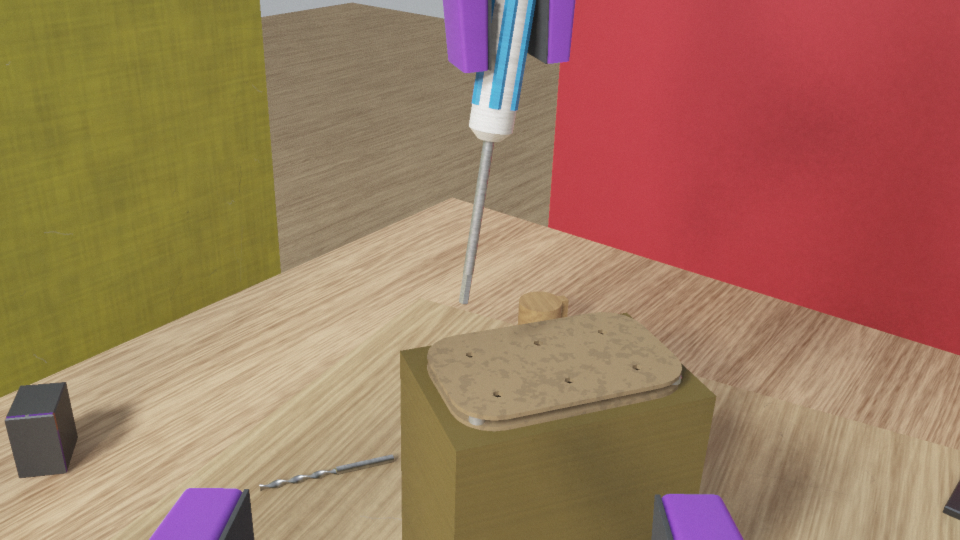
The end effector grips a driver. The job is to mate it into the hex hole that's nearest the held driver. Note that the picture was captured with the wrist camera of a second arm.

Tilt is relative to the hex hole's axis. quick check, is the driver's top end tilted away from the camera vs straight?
yes
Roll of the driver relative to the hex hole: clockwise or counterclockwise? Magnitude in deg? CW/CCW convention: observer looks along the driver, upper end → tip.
Hard to tell from this view: probably between 25 degrees clockwise and 19 degrees counterclockwise. I'd look again from closer, or from another side.
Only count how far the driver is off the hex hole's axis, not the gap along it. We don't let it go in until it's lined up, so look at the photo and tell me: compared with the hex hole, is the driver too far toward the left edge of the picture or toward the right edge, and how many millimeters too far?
Toward the left edge, 3 mm
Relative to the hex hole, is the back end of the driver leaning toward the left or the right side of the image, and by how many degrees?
Toward the right side, 7 degrees
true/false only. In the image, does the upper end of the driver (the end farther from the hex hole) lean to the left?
false
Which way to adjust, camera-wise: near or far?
Far.
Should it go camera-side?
No.
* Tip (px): [463, 302]
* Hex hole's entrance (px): [470, 354]
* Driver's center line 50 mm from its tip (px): [488, 146]
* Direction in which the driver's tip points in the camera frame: [-0.15, 0.93, 0.32]
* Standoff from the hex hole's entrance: 23 mm
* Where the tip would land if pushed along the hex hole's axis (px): [461, 365]
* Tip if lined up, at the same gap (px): [472, 293]
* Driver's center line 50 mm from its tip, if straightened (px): [467, 150]
